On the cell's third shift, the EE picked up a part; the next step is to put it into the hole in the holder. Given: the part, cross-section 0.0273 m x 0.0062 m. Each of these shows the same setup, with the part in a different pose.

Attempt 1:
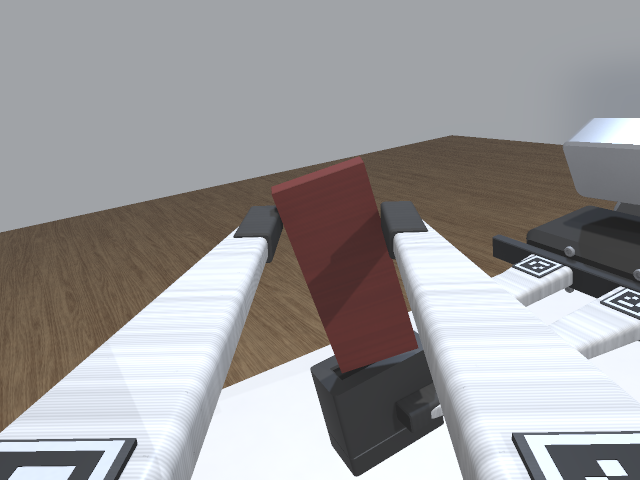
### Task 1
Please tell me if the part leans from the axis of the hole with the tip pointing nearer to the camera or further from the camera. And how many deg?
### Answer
further, 3°
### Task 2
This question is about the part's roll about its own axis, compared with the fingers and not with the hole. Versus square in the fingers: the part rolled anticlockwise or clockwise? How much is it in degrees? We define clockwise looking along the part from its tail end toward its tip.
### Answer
anticlockwise, 8°
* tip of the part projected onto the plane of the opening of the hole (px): (380, 365)

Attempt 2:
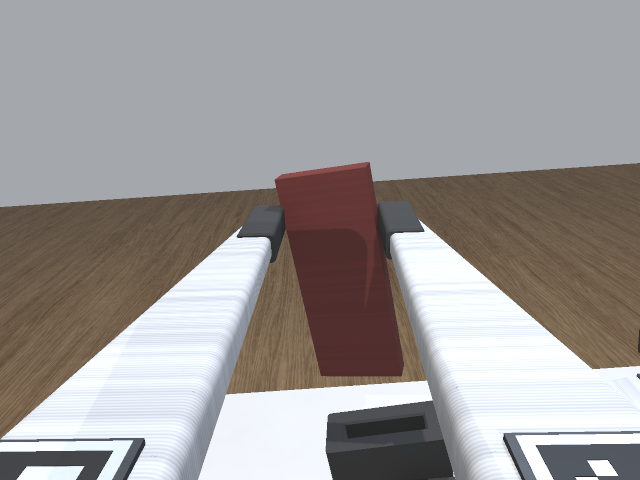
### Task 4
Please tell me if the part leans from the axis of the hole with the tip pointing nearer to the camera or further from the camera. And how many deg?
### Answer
0°
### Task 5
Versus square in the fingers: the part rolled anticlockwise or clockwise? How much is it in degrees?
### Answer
clockwise, 15°
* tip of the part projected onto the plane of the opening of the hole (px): (373, 428)

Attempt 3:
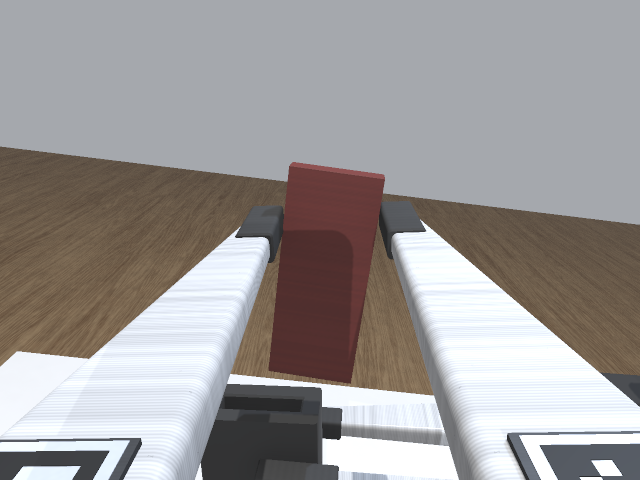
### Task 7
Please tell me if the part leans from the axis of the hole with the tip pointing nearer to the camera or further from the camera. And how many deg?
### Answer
further, 1°
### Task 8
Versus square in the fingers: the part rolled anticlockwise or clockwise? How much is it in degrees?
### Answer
clockwise, 3°
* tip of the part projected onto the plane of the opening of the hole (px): (311, 406)

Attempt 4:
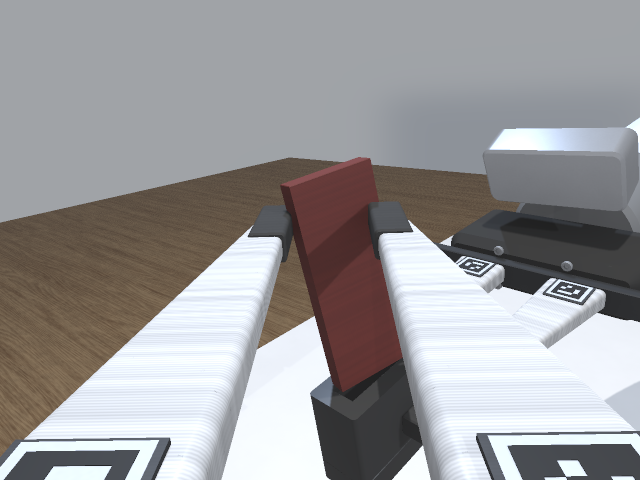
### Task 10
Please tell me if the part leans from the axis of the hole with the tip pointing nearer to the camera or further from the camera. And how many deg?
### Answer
nearer, 4°
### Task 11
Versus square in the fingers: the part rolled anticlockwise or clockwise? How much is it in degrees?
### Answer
anticlockwise, 32°
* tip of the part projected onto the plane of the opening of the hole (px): (371, 371)

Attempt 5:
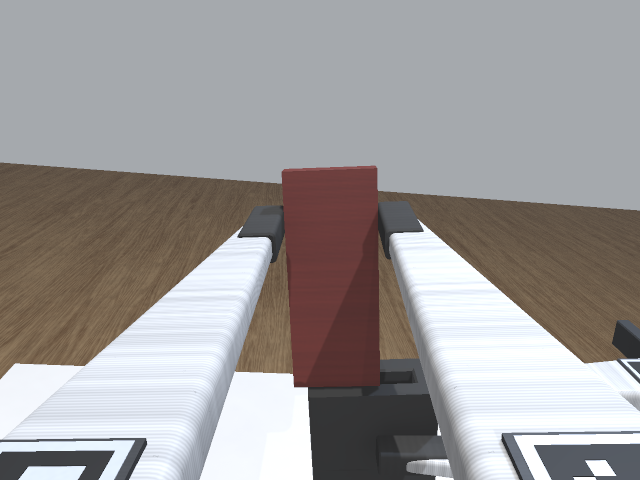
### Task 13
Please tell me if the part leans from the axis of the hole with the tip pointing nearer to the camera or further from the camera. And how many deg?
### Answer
nearer, 6°
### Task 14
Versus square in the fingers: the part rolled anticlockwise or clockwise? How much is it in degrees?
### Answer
0°
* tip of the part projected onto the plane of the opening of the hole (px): (336, 383)

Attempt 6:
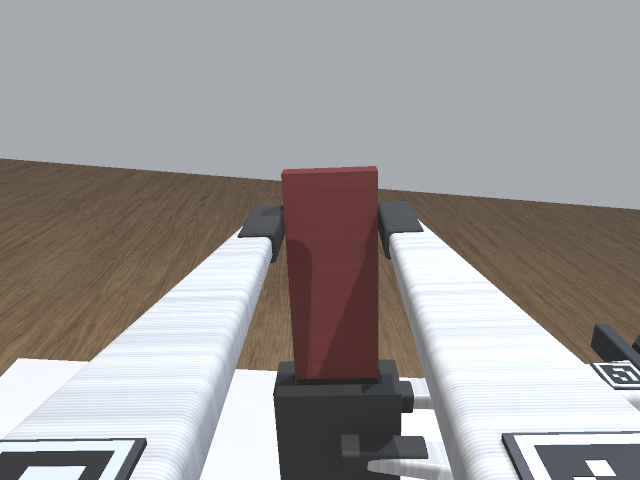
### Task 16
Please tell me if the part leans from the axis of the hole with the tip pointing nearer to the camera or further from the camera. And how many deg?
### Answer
0°
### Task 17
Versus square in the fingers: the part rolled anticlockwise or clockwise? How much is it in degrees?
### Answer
0°
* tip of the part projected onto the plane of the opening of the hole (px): (337, 376)

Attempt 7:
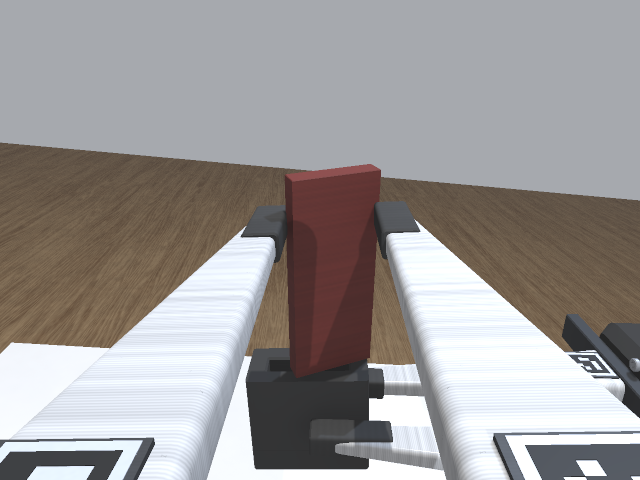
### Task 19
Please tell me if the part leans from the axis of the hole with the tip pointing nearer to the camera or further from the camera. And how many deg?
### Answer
further, 5°
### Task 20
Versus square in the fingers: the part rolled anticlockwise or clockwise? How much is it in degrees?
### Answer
anticlockwise, 24°
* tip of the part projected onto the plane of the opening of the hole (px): (330, 363)

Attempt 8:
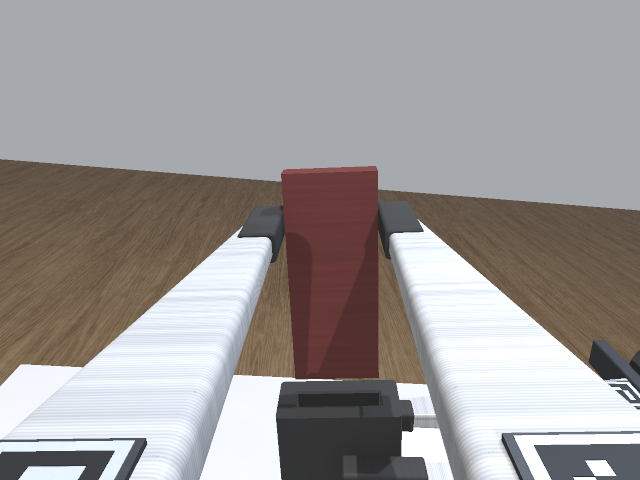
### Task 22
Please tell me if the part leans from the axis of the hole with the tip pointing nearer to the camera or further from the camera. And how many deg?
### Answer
0°
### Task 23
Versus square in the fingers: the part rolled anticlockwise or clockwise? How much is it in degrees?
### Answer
0°
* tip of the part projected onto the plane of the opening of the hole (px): (337, 398)
